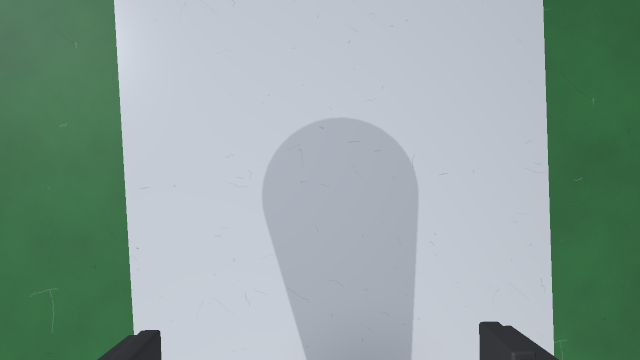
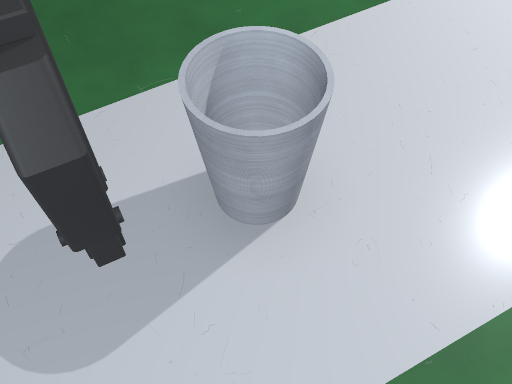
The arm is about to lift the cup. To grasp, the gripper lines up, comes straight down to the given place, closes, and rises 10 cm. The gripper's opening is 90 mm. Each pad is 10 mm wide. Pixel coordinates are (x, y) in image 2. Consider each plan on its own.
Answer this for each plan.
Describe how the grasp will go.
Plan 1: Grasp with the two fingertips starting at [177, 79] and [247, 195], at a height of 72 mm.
It slips out of the fingers as they lift.
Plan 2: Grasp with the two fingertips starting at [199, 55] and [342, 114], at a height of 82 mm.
It's held firmly, and lifts cleanly.
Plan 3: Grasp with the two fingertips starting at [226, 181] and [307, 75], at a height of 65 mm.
It's held firmly, and lifts cleanly.
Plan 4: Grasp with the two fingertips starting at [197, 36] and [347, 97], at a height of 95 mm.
It's held firmly, and lifts cleanly.
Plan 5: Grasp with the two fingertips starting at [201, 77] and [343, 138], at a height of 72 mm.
It's held firmly, and lifts cleanly.
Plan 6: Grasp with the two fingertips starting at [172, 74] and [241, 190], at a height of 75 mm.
It slips out as the fingers close.
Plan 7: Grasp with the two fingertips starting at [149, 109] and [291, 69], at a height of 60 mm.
It slips out as the fingers close.
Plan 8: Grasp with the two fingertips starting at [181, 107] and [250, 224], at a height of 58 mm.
It slips out as the fingers close.
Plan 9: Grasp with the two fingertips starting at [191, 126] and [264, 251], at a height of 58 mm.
A finger hits the cup on the way in.
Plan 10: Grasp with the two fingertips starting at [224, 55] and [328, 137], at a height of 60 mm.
A finger hits the cup on the way in.
